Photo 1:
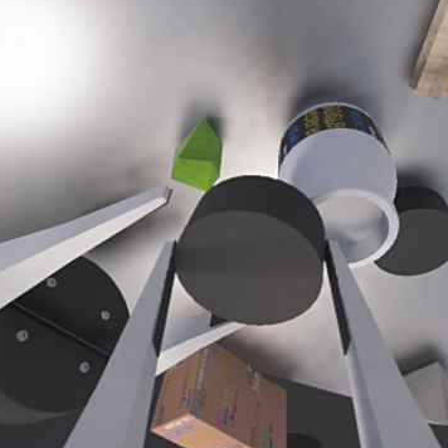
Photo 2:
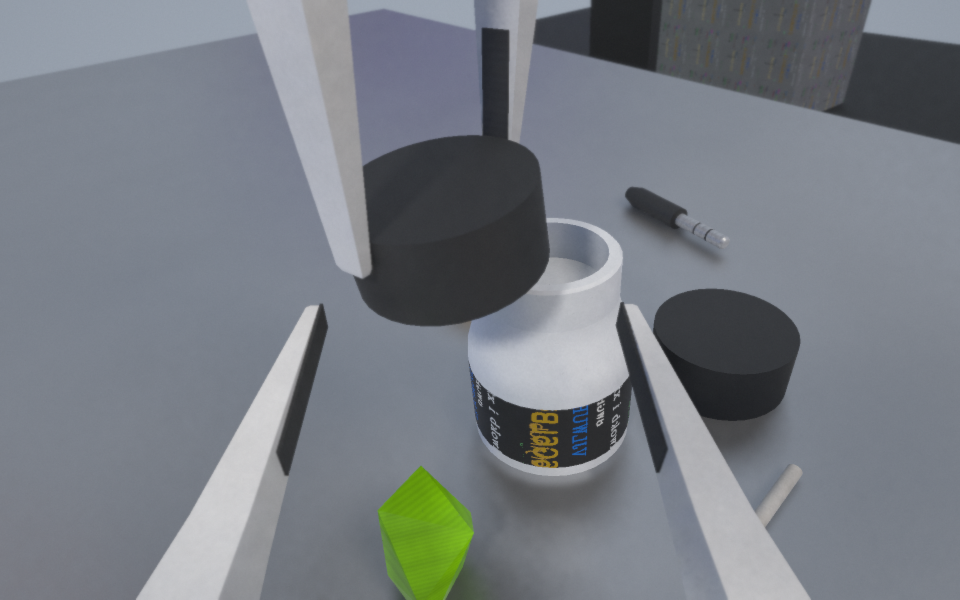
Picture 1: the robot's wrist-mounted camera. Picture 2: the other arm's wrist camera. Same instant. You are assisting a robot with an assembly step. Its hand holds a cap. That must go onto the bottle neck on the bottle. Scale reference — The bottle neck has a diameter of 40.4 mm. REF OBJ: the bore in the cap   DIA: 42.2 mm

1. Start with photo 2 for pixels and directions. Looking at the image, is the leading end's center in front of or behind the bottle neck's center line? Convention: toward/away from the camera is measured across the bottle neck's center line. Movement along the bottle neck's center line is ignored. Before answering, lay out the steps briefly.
Photo 2: leading end at (453, 261), bottle neck at (548, 251)
Photo 1: leading end at (257, 233), bottle neck at (344, 232)
Let g be the gap along the axis, d the offset away from photo 2's camera, and s the offset to the right in photo 2
s ≈ -24.7 mm
In photo 2 it looks -1.9 mm out along the axis: 0.85 g + 0.52 d + 0.05 s = -1.9
In photo 1 it looks -28.9 mm across the axis (right is positive): 0.94 d + 0.33 s = -28.9
Solving: g = 12.7 mm, d = -22.1 mm
Final answer: In front
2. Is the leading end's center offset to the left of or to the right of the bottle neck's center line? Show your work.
Leading end at (453, 261), bottle neck at (548, 251)
Gap along the axis ≈ 12.3 mm
Pushed straight on, it lands at (458, 303)
Its miss has a component of 93.4 px to the left
Scale that way ≈ 3.78 px/mm
Offset = 93.4 / 3.78 = 24.7 mm
Final answer: Left
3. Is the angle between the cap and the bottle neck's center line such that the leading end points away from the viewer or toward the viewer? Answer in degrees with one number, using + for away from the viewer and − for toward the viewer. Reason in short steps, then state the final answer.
If it were straight, the cap would be seen about 58° from end-on
It's seen about 55° from end-on
Its tail end leans 58 - 55 = 3° toward the viewer, so its leading end points away from the viewer
Final answer: 3
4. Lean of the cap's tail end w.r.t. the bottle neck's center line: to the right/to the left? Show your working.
Leading end at (453, 261)
20 mm back along its center line: (434, 187)
If it were straight, that would be at (443, 183)
The difference has a component of 8.5 px to the left
At about 4.57 px/mm, that's 8.5 / 4.57 = 1.9 mm
Its tail end leans asin(1.9 / 20) = 5° that way, so its leading end points to the right
Final answer: Left
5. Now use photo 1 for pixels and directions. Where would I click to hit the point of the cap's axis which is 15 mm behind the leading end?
(250, 261)
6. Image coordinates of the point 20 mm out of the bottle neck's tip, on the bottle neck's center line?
(350, 269)
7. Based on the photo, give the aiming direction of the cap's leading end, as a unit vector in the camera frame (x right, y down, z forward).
[0.16, -0.59, 0.79]
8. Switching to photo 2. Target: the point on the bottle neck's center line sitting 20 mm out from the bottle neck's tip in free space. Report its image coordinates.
(547, 185)
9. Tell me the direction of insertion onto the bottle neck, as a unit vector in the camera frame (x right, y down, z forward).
[0.08, 0.81, 0.58]
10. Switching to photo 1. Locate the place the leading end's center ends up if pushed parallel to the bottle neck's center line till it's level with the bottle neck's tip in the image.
(259, 213)
